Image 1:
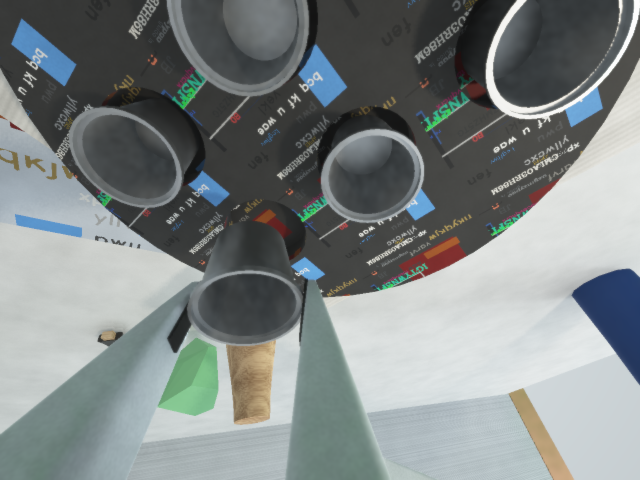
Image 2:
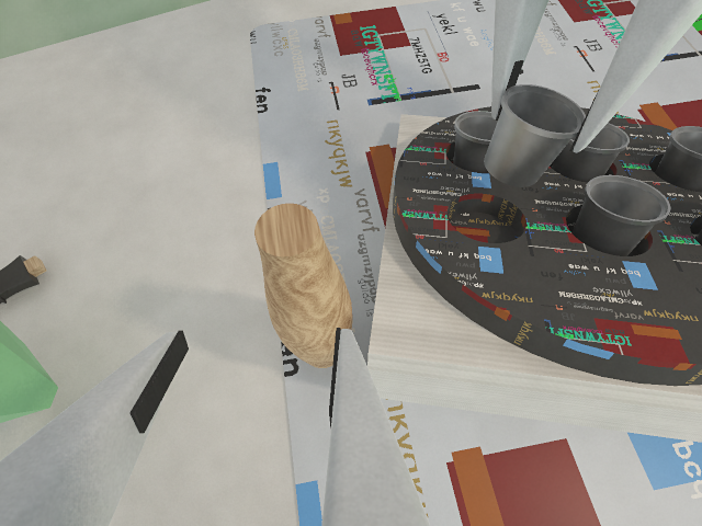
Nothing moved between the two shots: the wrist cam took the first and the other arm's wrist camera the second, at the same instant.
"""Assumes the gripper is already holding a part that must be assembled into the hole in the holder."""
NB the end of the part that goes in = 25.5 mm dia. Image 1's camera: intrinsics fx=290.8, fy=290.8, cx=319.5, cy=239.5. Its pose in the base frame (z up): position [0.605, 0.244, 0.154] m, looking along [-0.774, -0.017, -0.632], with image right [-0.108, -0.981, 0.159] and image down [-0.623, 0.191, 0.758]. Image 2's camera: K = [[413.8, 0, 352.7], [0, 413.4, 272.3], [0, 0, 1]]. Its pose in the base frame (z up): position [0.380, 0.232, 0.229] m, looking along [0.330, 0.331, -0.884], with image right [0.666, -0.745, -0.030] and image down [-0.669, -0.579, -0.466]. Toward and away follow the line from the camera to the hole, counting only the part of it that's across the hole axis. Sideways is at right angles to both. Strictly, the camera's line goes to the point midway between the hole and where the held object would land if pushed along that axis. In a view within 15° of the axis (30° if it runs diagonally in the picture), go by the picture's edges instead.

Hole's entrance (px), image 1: (265, 234)
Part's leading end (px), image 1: (251, 248)
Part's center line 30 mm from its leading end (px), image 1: (248, 312)
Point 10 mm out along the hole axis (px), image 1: (262, 248)
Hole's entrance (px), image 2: (486, 216)
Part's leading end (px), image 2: (511, 167)
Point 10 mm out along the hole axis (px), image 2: (491, 199)
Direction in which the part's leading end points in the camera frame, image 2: [-0.14, 0.58, 0.80]
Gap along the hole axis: 23 mm
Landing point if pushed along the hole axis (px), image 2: (498, 207)
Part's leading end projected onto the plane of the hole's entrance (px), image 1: (261, 215)
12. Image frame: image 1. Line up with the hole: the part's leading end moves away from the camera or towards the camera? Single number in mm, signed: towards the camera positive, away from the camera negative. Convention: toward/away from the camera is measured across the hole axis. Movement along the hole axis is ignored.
-10
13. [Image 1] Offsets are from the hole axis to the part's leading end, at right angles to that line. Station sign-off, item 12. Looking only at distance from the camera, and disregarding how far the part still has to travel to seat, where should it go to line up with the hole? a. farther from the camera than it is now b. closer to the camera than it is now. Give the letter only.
a
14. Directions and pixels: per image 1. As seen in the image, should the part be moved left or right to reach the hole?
Right
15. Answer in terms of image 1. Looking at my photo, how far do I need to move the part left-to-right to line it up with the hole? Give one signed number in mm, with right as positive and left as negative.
+4 mm
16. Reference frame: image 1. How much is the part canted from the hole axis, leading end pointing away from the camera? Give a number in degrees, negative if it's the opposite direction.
4
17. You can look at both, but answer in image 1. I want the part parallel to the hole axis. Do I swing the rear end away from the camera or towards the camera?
Away
